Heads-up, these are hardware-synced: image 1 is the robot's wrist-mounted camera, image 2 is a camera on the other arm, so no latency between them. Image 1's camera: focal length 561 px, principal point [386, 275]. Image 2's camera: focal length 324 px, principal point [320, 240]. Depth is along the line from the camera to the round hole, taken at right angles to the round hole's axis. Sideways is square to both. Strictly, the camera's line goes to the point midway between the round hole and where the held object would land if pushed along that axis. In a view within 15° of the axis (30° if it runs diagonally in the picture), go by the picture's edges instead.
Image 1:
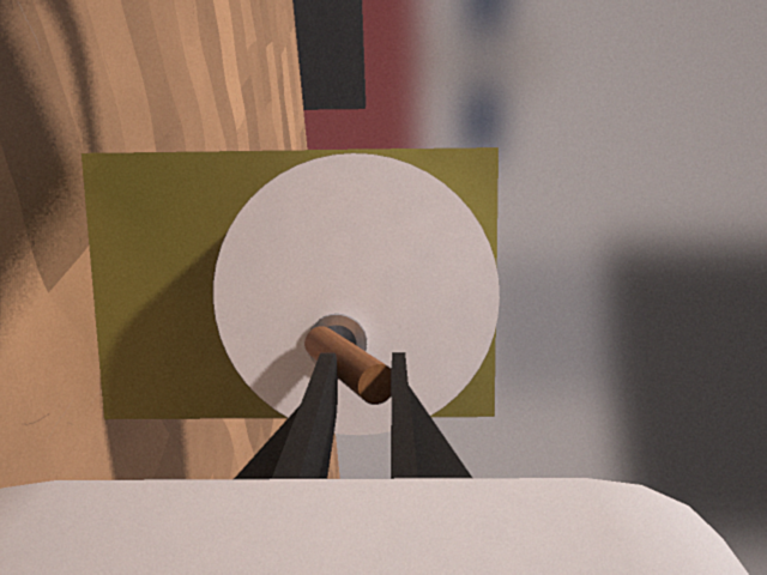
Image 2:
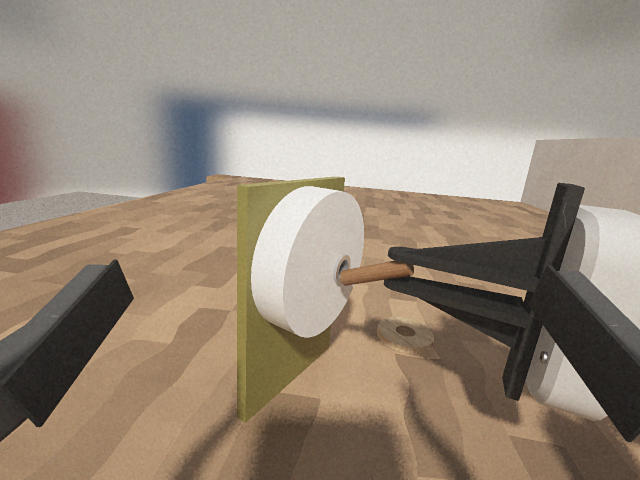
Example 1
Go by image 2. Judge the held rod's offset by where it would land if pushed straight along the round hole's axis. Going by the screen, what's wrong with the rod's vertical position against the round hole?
It's low

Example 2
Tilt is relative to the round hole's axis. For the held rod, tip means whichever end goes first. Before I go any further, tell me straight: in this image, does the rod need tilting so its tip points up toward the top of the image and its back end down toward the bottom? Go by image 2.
Yes

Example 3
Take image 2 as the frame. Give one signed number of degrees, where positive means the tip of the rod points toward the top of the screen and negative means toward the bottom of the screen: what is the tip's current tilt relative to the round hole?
-23

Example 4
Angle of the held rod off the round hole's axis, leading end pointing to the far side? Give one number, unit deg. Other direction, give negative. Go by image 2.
11

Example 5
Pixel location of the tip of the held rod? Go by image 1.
[320, 342]

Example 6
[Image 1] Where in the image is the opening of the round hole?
[336, 344]

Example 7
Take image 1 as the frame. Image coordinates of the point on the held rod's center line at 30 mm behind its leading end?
[360, 371]

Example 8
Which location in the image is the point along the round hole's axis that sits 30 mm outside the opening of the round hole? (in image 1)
[323, 378]

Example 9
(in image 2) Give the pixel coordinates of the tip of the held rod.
[344, 277]

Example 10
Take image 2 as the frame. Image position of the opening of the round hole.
[343, 269]

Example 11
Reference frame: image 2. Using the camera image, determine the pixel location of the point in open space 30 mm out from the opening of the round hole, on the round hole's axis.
[392, 284]

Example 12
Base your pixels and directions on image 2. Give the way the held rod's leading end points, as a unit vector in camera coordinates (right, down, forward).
[-0.78, 0.21, 0.58]

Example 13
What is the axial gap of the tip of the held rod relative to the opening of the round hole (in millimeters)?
2.1 mm

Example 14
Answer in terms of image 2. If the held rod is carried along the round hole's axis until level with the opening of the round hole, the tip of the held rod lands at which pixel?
[341, 276]

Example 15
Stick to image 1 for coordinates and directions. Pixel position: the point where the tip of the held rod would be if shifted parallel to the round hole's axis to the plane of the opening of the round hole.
[321, 340]
